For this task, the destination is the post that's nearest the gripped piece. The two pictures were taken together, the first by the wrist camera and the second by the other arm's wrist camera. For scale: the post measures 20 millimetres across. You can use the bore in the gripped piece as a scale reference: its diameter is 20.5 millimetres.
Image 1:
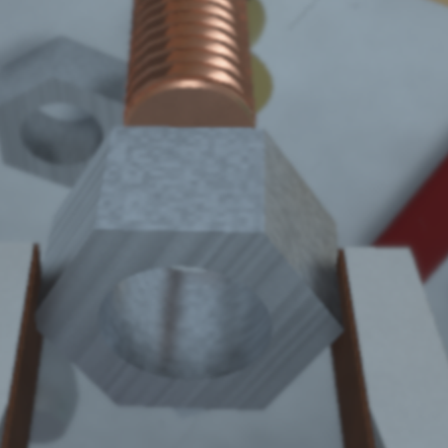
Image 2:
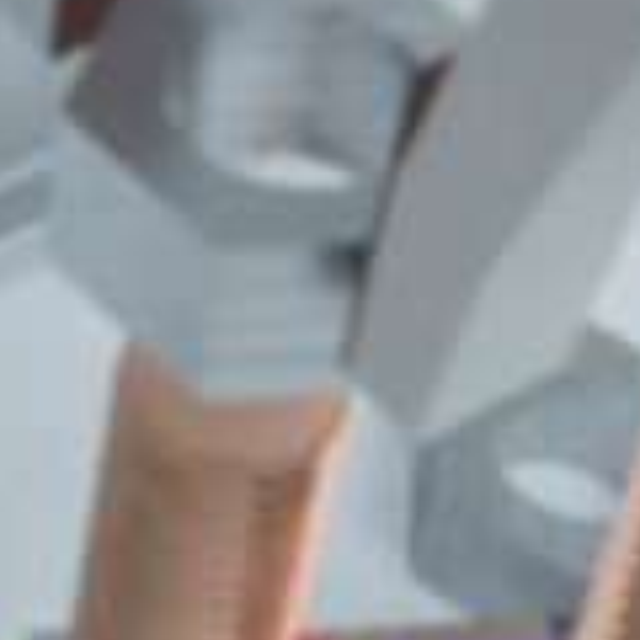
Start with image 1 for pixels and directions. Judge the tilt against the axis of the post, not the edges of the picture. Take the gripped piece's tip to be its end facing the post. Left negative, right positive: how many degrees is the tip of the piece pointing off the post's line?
3.6°
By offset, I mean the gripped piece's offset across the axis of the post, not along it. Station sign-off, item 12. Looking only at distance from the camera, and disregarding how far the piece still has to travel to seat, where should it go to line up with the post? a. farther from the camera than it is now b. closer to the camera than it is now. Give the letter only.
a
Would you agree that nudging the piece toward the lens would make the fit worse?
Yes
